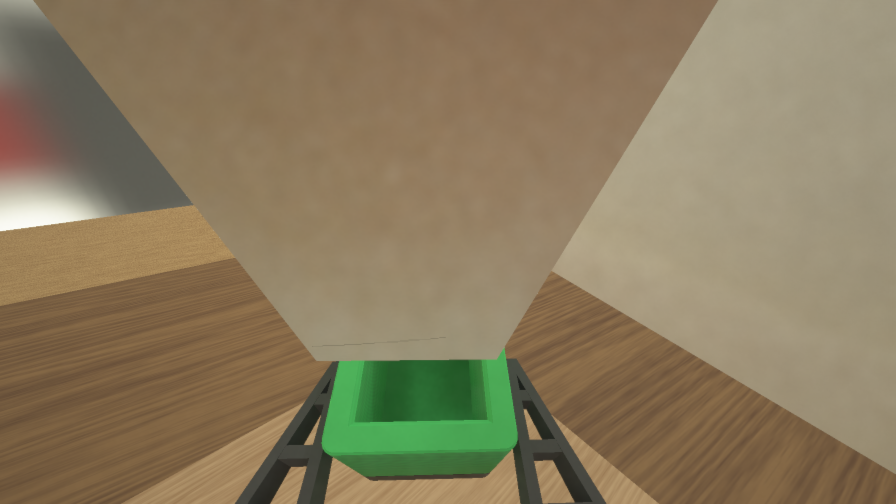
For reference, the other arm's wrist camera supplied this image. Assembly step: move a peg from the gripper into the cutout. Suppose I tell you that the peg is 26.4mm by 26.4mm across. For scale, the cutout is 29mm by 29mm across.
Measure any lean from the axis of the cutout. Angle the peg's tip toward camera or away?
toward
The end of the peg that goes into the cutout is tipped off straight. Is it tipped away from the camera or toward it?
away
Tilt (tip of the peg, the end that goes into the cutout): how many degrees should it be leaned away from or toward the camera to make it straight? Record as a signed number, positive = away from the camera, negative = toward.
-4.6°
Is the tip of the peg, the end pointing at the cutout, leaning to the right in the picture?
No
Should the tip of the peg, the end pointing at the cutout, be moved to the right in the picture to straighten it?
Yes
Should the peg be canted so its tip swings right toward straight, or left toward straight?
Right
